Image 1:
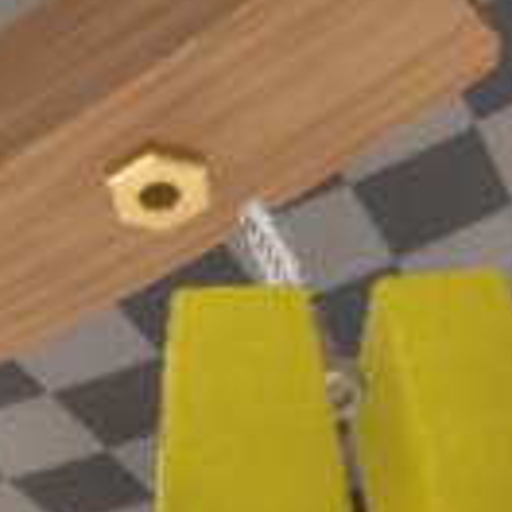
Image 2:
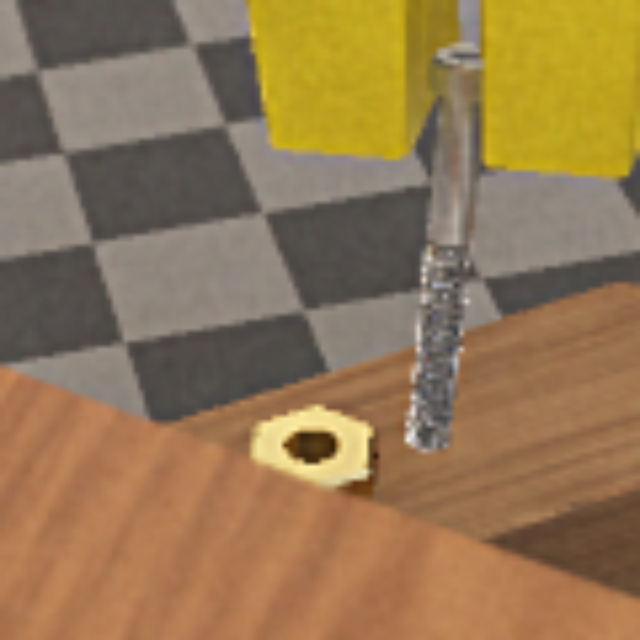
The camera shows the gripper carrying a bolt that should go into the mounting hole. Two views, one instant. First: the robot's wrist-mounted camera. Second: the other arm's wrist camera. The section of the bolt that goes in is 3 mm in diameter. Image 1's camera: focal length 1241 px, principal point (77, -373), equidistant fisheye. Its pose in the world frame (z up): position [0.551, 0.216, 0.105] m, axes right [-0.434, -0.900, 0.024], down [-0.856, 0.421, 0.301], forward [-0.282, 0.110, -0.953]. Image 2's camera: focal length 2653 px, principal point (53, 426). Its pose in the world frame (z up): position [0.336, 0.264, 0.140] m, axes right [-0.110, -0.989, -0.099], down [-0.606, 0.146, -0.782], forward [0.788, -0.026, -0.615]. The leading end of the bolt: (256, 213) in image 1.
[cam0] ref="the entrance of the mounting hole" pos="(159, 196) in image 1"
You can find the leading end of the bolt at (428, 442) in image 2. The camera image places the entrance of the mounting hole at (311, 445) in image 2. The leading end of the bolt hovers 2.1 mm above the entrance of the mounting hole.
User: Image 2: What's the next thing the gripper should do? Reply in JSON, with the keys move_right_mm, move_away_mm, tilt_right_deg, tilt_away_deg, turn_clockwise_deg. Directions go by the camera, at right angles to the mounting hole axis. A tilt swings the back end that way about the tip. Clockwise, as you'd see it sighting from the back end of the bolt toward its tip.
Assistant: {"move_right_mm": -7.8, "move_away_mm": 2.7, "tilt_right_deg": -6, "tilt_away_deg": -13, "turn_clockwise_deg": 0}
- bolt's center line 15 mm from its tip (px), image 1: (296, 307)
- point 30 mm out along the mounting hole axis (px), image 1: (191, 477)
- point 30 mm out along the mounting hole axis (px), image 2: (293, 67)
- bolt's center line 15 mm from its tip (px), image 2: (449, 234)
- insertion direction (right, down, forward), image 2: [0.10, 0.78, 0.62]
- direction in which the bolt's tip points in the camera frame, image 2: [-0.03, 0.90, 0.44]
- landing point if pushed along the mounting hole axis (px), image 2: (428, 467)
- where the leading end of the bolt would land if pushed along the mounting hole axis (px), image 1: (252, 196)
